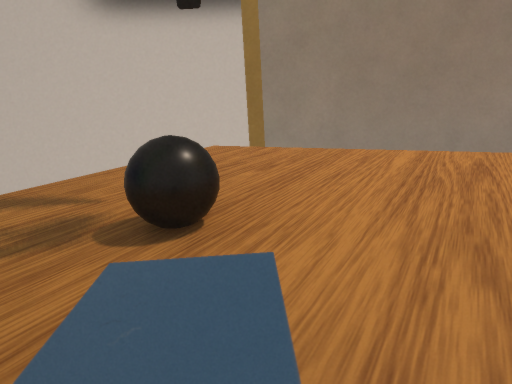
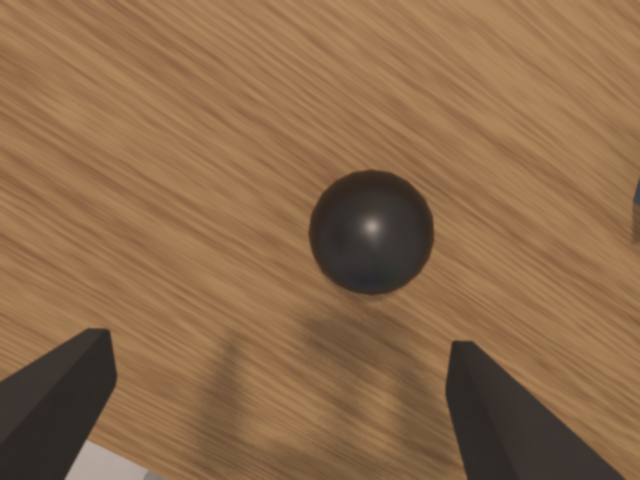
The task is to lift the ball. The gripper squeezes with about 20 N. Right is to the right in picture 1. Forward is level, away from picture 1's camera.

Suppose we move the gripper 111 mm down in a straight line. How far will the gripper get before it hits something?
About 84 mm
